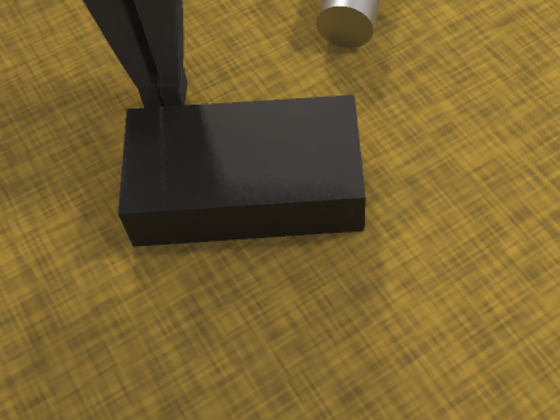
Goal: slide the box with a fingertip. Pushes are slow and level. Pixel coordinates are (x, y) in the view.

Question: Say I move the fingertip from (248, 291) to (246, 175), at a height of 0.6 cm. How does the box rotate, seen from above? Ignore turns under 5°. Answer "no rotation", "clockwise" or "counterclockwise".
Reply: no rotation
